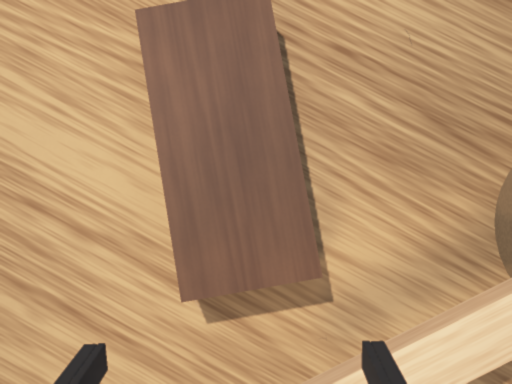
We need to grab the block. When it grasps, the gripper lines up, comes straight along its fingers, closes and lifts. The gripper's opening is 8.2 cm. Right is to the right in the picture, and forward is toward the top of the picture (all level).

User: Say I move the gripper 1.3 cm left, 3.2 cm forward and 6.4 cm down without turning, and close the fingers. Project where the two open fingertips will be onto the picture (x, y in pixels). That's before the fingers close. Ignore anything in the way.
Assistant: [132, 246] and [300, 244]

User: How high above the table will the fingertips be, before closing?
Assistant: 1.4 cm

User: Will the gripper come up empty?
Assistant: Yes

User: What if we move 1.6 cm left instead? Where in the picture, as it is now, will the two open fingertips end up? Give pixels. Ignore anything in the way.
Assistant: [58, 355] and [311, 353]

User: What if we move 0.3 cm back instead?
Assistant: [107, 365] and [361, 362]

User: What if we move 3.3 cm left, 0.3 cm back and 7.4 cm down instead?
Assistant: [97, 313] and [259, 311]

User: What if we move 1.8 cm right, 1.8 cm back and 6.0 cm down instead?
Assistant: [193, 354] and [370, 352]

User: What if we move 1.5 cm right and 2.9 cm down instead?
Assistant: [173, 332] and [381, 329]

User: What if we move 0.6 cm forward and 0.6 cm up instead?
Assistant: [100, 340] and [365, 338]
